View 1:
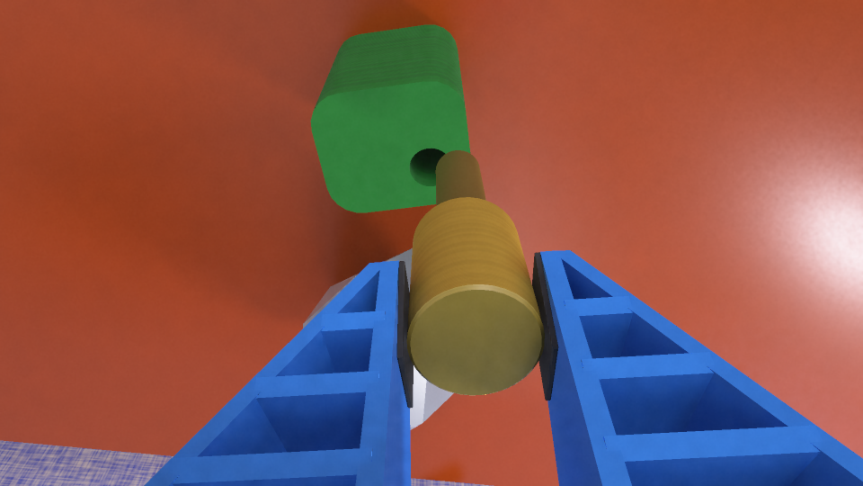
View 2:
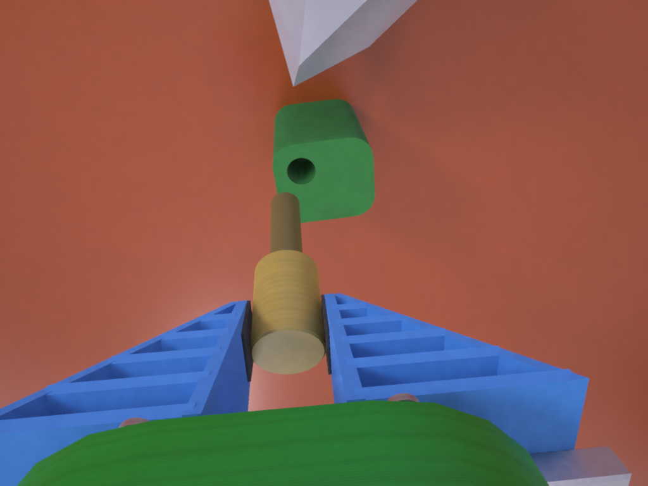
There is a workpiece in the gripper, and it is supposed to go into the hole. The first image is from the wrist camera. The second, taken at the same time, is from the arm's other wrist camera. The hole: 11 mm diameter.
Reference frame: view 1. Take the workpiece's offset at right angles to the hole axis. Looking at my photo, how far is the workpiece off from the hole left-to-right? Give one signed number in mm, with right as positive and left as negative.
+6.6 mm

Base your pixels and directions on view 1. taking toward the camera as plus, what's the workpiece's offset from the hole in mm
+6.1 mm

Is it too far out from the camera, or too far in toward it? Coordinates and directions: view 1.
Too far in toward the camera, 6.1 mm.

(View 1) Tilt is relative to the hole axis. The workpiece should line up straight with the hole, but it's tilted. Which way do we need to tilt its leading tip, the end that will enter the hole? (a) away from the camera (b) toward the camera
b

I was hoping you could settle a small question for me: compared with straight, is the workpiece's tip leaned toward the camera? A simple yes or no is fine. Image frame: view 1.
No
